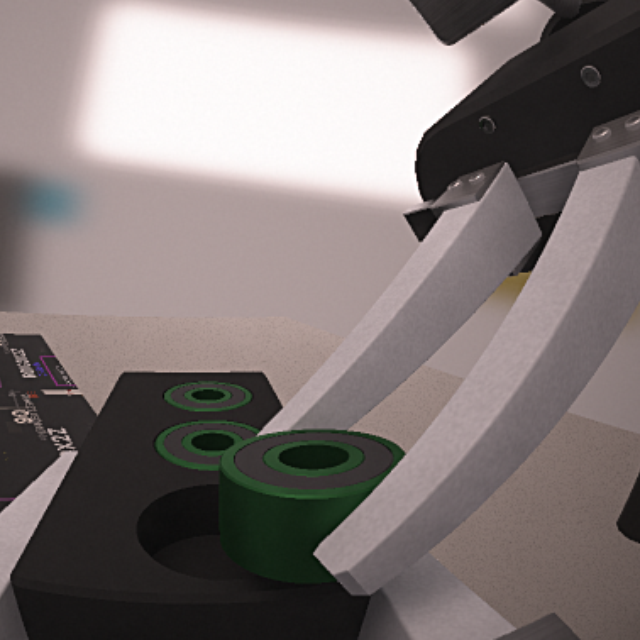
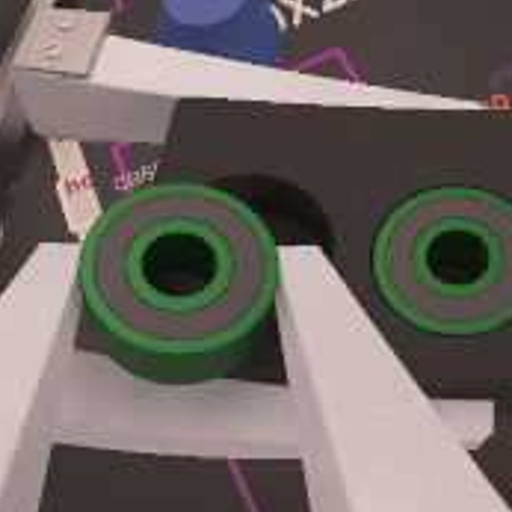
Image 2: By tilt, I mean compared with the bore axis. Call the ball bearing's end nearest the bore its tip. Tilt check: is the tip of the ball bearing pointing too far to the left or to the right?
left
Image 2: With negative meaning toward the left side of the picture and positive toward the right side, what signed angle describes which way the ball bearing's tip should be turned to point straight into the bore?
+7°
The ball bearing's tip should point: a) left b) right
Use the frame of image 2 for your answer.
b
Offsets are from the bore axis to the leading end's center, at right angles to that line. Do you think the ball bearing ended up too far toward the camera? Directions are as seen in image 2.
Yes
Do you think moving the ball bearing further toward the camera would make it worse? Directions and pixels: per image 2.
Yes
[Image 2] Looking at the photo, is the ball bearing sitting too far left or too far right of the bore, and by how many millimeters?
Too far left, 12 mm
